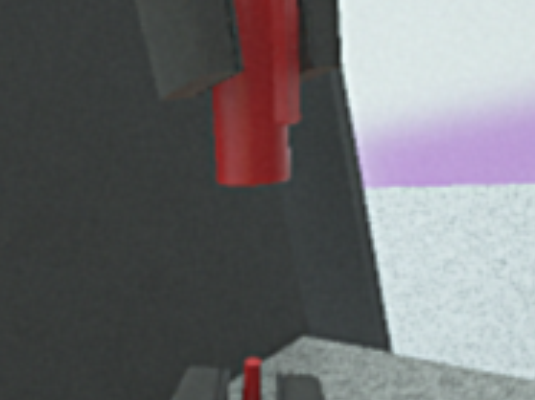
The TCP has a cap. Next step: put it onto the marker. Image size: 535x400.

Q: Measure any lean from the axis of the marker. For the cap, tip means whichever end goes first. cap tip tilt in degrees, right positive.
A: 4.9

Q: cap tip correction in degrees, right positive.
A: -4.9

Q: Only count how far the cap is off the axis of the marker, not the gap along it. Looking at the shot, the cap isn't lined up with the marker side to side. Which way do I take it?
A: Right

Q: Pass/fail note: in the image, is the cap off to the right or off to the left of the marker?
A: Off to the left

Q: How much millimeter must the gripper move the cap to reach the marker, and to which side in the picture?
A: 1.2 mm to the right

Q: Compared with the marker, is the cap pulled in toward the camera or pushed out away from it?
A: Pushed out

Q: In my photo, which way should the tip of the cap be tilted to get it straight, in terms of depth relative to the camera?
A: Away from the camera

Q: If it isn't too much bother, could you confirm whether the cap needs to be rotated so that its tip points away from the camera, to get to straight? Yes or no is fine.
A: Yes
